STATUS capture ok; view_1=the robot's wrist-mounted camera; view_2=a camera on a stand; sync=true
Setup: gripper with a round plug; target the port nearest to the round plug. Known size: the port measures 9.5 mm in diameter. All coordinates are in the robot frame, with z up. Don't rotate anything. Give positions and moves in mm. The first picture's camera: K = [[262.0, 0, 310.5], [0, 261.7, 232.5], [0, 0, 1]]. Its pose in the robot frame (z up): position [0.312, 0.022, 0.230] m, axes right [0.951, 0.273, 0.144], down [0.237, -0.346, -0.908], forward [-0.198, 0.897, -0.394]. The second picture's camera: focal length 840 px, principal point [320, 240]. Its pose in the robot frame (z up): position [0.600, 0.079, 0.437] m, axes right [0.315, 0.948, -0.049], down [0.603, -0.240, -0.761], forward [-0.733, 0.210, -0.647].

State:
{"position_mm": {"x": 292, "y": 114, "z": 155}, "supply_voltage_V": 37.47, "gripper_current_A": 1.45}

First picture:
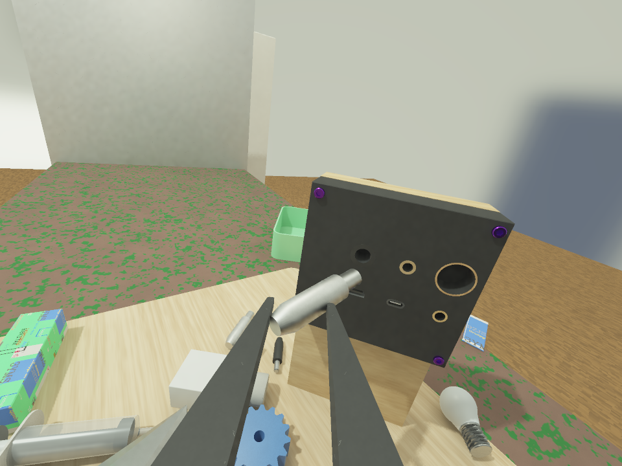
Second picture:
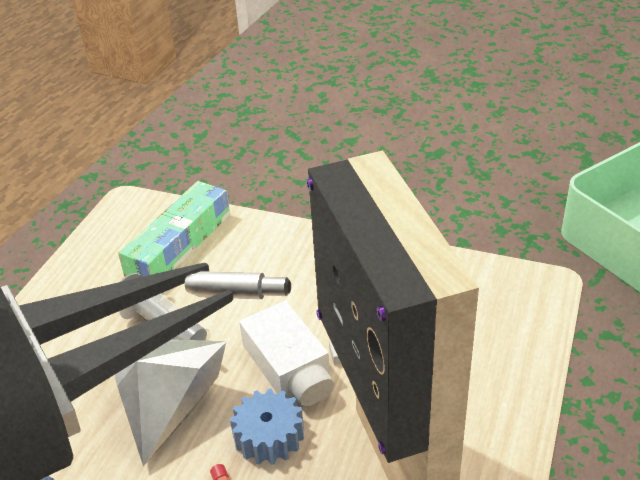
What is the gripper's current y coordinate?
114

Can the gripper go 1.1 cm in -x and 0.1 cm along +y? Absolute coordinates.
{"x": 281, "y": 115, "z": 155}
